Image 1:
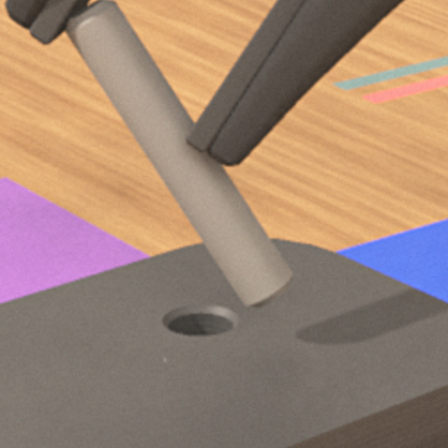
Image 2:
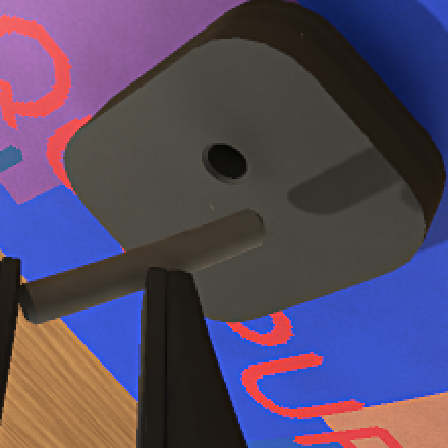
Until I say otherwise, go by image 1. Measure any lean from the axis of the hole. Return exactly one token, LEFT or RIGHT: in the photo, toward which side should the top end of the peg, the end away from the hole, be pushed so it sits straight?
RIGHT

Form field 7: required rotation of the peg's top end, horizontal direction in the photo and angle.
Right, 33°

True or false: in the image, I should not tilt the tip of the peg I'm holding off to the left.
False

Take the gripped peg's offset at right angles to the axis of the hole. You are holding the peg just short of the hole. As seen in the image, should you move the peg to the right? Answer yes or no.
No

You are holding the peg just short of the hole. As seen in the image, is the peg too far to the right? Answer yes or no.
Yes

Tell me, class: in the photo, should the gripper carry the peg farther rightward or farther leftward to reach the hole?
It should carry it farther leftward.

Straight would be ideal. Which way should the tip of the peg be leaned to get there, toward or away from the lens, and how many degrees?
Away from the lens, 8°

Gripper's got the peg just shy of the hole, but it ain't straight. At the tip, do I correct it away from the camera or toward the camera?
Away

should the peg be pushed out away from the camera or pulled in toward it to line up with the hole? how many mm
pushed out away from the camera, 5.4 mm
